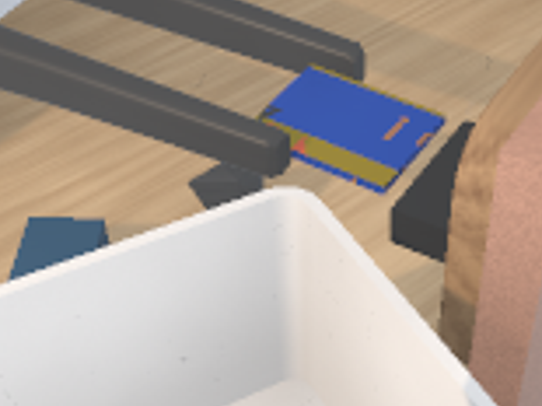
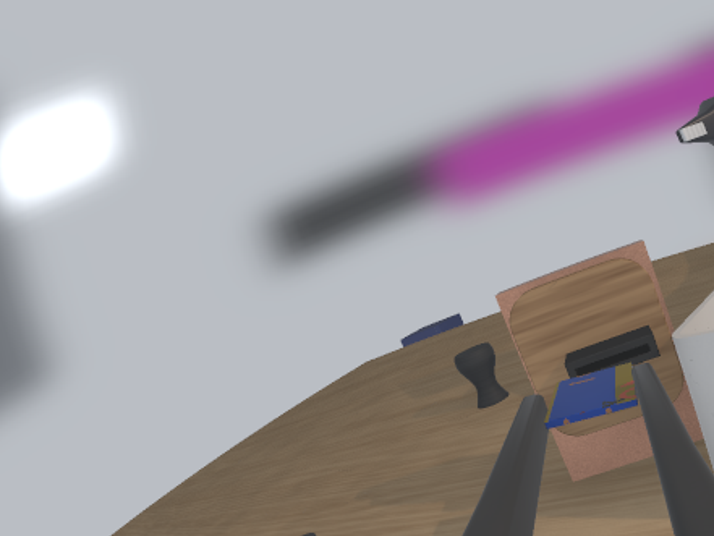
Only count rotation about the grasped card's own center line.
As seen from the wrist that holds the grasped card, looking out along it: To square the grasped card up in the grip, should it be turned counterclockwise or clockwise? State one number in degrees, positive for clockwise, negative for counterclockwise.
0

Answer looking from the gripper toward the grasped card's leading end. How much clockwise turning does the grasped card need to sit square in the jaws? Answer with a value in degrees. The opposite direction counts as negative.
0
